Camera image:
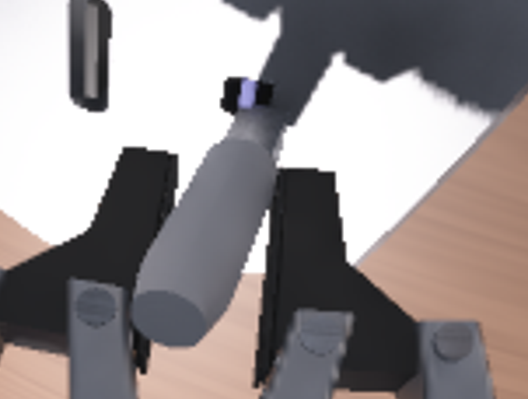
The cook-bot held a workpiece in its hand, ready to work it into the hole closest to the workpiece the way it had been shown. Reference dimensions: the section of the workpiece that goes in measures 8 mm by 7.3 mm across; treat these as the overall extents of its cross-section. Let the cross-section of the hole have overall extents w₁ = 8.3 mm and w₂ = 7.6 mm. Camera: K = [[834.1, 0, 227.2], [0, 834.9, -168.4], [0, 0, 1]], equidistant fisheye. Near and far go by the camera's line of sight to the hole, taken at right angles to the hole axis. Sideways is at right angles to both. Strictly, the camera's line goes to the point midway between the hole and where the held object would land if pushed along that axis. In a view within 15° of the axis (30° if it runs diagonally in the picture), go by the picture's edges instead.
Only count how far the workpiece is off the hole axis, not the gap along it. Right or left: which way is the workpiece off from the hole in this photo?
It's off to the right.
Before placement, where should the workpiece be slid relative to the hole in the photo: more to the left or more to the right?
It should be slid more to the left.
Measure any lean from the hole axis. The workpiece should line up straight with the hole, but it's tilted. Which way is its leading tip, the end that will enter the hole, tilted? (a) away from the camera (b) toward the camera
a
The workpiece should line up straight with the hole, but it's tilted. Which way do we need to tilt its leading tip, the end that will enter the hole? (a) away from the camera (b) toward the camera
b
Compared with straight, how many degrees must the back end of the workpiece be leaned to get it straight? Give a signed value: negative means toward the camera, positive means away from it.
+7°
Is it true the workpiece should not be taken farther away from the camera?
Yes
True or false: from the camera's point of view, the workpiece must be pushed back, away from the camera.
False
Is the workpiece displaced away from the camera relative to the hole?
Yes
